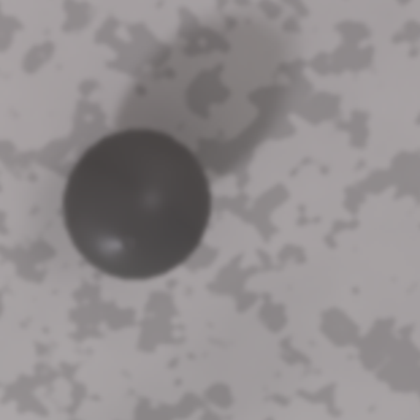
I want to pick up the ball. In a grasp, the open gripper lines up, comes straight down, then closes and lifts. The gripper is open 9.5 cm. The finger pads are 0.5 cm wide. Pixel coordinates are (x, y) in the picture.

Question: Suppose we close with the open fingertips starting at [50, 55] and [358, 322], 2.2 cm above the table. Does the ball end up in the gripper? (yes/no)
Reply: no
